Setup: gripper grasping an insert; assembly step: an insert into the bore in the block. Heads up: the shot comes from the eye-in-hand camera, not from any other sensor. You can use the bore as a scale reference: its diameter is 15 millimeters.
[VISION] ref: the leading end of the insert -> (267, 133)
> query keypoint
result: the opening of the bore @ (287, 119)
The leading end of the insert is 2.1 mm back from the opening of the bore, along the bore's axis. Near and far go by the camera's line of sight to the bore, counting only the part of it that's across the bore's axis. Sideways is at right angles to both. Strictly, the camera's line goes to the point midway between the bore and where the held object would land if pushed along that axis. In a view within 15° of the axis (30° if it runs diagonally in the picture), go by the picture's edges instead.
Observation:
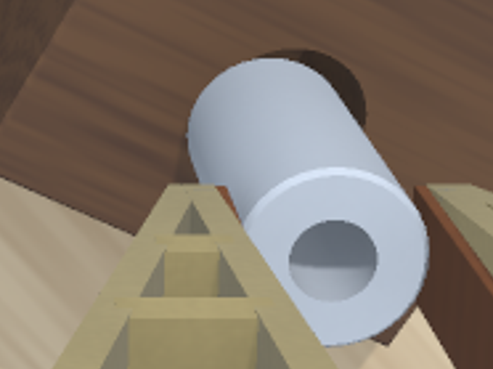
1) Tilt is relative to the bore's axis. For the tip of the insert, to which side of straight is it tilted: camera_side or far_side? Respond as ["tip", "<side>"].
["tip", "far_side"]

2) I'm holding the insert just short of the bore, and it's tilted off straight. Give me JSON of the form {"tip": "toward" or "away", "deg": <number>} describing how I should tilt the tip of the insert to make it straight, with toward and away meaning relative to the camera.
{"tip": "toward", "deg": 8.4}
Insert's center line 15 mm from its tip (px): (304, 205)
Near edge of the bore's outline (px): (257, 56)
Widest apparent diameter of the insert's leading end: 160 px
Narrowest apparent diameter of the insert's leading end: 148 px
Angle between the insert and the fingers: 0.0°
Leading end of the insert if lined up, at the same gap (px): (293, 131)
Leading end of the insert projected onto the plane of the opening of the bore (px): (261, 122)
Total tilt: 8.5°
